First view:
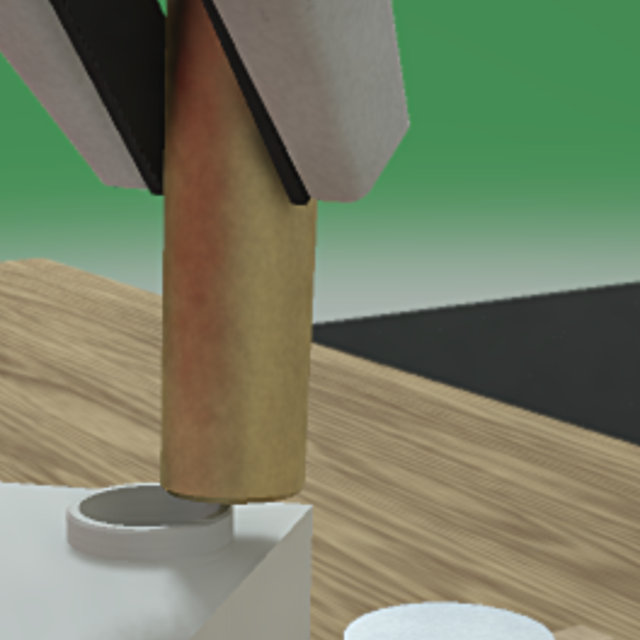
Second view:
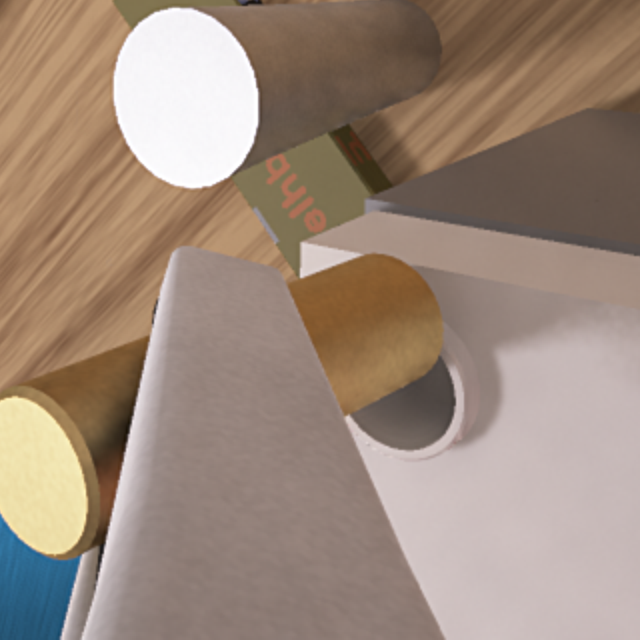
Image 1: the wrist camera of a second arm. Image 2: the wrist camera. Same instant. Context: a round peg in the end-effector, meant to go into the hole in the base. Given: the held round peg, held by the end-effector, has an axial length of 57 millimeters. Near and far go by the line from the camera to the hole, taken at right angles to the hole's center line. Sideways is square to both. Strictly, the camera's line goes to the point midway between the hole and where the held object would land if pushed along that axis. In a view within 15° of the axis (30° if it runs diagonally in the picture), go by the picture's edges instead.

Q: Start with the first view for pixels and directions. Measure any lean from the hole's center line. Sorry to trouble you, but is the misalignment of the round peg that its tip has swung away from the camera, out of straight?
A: No
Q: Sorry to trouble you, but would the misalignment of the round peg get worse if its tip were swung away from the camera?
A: No
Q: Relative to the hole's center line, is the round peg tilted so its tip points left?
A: yes
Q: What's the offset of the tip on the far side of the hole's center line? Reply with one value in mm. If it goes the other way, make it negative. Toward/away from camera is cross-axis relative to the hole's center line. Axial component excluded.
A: -3.3
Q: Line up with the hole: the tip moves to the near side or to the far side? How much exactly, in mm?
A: far side, 3.3 mm
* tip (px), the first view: x=231, y=491
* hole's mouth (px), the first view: x=149, y=505
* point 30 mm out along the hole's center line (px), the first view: x=142, y=231
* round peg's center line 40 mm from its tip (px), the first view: x=243, y=102
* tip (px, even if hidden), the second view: x=388, y=316
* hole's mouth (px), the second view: x=393, y=387
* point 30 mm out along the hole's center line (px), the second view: x=259, y=476
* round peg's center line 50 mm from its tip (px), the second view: x=86, y=451
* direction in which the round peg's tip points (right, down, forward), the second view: [0.71, -0.16, 0.68]
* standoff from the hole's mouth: 2.3 mm
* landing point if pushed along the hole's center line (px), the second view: x=397, y=311
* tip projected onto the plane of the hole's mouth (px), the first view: x=231, y=511
